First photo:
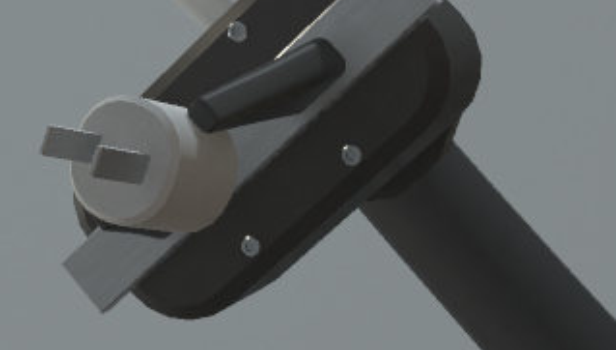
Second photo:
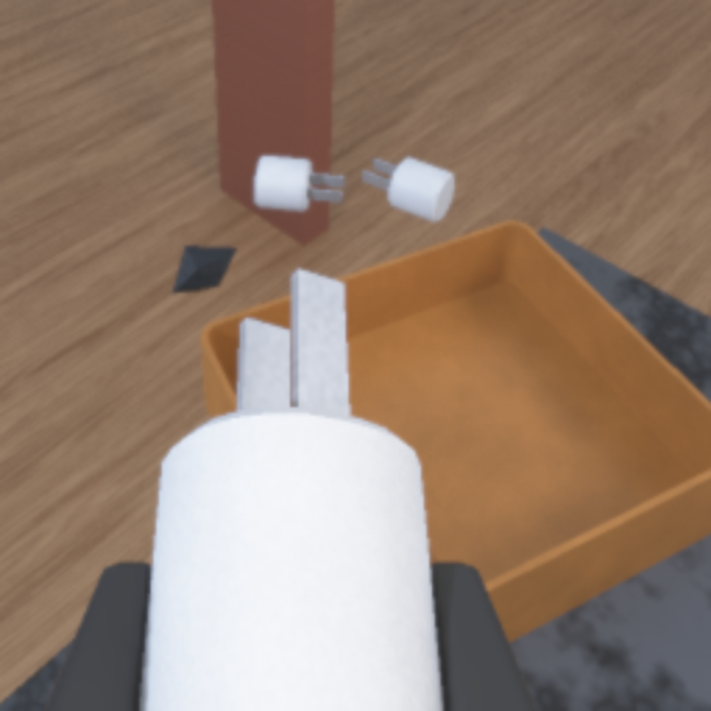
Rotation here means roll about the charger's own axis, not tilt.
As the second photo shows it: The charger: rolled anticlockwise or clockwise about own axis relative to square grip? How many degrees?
30° clockwise
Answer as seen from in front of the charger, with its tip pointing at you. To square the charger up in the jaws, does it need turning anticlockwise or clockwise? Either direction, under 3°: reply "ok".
Clockwise
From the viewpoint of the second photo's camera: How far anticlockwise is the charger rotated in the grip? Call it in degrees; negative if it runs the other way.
-30
